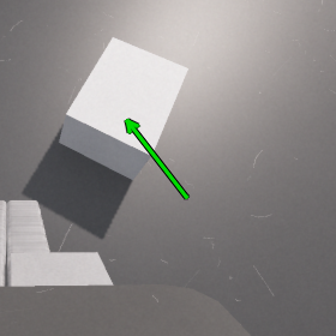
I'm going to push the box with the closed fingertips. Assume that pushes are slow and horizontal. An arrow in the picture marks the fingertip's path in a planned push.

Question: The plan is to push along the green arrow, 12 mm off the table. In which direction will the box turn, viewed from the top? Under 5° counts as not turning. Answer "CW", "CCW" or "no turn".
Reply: CW
